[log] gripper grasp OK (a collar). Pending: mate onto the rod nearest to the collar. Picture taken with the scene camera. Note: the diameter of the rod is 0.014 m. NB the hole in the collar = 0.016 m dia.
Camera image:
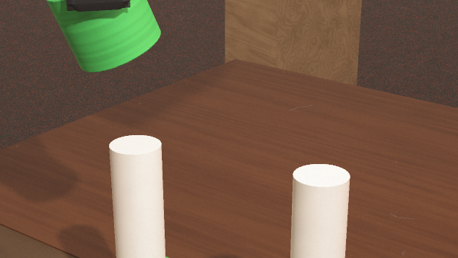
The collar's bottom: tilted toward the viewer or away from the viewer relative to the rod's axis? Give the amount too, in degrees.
4 deg away
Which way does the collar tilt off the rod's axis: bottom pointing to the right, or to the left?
right
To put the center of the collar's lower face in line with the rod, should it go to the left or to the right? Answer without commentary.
right
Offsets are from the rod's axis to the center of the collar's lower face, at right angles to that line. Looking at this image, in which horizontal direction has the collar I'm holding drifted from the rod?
To the left.
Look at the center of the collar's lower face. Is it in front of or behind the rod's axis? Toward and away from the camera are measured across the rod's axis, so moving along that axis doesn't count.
behind
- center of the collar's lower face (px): (120, 49)
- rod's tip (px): (135, 144)
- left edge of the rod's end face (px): (109, 145)
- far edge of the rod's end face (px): (134, 135)
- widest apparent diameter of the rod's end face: 52 px
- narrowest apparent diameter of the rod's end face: 19 px
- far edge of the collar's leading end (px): (119, 35)
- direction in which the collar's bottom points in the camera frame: [0.37, 0.78, 0.50]
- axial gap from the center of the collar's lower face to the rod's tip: 23.5 mm
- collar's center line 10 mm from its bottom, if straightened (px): (118, 12)
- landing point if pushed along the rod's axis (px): (125, 131)
